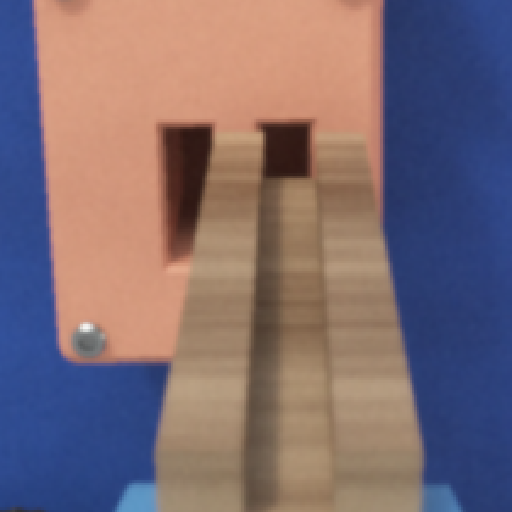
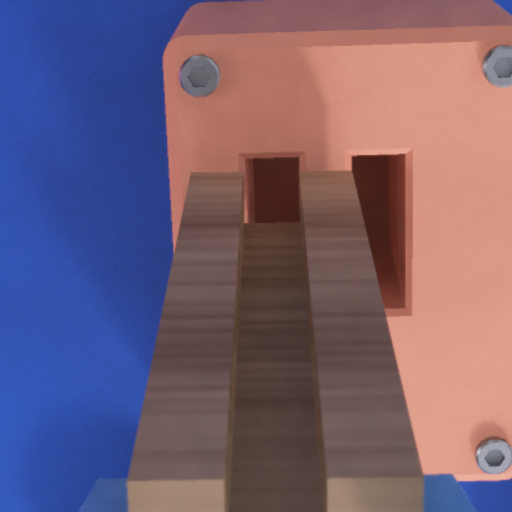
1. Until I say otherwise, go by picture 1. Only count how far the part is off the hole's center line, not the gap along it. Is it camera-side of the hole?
Yes.

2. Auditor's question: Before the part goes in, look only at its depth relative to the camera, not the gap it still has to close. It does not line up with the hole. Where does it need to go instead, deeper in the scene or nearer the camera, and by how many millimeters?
Deeper in the scene, 0.9 mm

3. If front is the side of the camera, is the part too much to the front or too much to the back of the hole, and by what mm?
Too much to the front, 0.9 mm.

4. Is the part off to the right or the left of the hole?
It's off to the right.

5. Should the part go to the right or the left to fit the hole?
It should go to the left.

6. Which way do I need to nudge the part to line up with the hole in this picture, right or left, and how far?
Left, 8.3 mm
